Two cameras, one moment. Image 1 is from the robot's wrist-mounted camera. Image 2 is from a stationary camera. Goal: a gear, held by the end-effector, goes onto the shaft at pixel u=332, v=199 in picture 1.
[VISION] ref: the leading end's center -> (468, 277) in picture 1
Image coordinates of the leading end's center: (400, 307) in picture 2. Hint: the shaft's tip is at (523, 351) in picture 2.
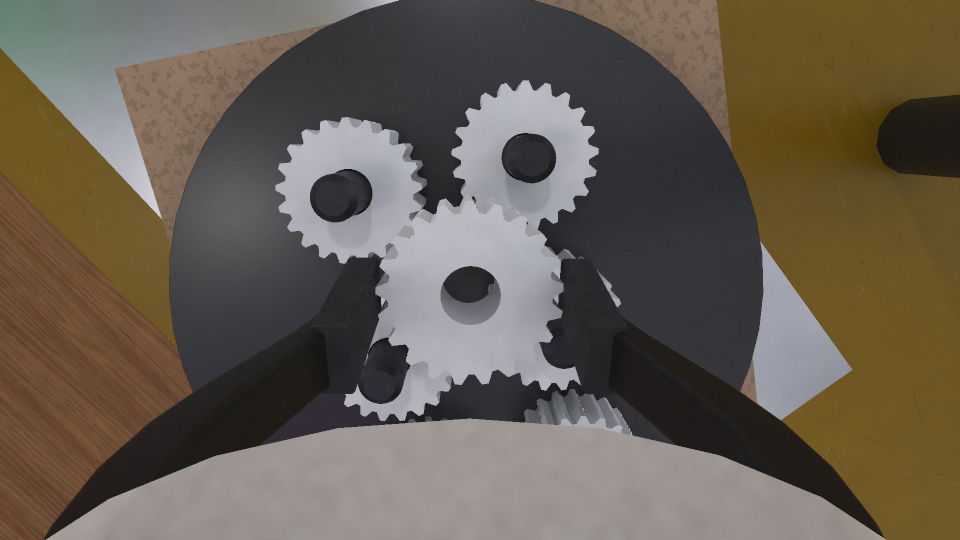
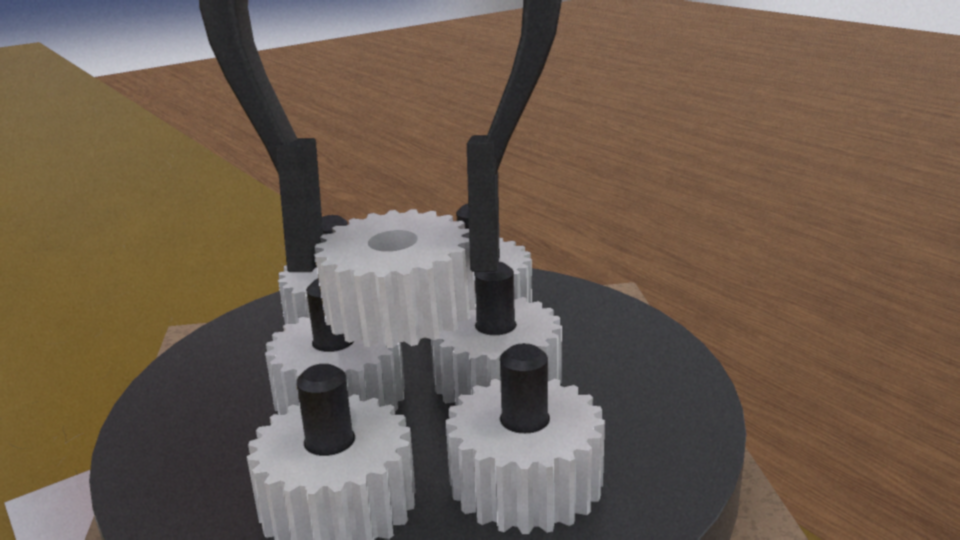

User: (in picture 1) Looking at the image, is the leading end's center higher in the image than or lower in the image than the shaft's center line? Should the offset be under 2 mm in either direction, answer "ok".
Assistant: lower
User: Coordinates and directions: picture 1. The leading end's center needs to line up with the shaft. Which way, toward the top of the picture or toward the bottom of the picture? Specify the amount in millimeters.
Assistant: up, 21.9 mm
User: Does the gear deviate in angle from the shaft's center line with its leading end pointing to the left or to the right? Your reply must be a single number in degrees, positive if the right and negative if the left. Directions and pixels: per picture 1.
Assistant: -1
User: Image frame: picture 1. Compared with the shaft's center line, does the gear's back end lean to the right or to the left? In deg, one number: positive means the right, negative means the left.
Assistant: 1
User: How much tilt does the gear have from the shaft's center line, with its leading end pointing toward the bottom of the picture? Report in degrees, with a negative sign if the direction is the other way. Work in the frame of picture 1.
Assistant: 1
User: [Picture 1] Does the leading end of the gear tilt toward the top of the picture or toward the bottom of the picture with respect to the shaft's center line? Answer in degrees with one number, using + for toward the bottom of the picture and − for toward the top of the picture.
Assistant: 1
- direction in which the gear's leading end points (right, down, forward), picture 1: [-0.04, -0.19, 0.98]
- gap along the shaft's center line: 2.6 mm
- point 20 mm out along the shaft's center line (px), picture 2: (522, 288)
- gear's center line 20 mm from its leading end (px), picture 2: (393, 248)
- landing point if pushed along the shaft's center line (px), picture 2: (401, 314)
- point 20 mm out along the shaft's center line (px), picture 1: (313, 206)
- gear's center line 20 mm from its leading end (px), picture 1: (470, 293)
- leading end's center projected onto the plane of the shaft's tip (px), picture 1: (468, 275)
